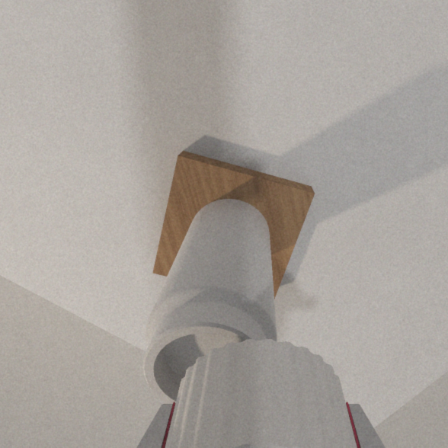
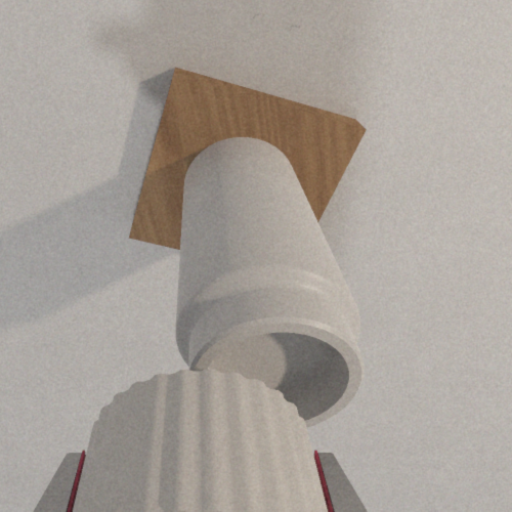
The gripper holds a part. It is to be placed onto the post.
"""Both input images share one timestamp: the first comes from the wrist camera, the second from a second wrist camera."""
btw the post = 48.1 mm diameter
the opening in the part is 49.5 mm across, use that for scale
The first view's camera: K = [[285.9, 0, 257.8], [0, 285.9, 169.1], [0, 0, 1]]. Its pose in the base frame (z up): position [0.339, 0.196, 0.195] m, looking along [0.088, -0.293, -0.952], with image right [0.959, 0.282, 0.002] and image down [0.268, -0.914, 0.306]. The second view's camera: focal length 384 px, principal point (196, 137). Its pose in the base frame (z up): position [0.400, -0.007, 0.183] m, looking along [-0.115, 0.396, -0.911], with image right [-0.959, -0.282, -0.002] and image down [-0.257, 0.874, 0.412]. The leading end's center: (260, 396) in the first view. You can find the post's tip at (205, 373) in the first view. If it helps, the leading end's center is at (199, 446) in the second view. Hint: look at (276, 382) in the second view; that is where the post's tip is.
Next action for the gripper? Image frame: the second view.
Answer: Swing the part's back end 3 degrees farther from the camera, pivoting on its leading end. Move the part 21.5 mm right and 3.5 mm closer to the camera. Then slide it straight on.

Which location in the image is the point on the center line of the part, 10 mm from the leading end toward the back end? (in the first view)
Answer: (260, 433)

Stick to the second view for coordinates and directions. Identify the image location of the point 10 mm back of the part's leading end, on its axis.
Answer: (199, 495)

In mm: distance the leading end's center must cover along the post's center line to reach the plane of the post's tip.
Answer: 12.2 mm

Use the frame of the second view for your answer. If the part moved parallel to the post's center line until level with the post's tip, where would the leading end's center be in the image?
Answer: (199, 396)

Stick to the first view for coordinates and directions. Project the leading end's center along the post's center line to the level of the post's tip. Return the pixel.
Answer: (260, 362)

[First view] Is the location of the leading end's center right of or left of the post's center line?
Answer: right

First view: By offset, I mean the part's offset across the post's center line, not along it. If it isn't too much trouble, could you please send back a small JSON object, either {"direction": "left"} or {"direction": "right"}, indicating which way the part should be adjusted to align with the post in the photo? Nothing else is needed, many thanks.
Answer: {"direction": "left"}

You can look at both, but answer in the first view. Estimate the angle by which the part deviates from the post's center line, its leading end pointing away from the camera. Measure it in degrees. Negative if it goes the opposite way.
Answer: -3
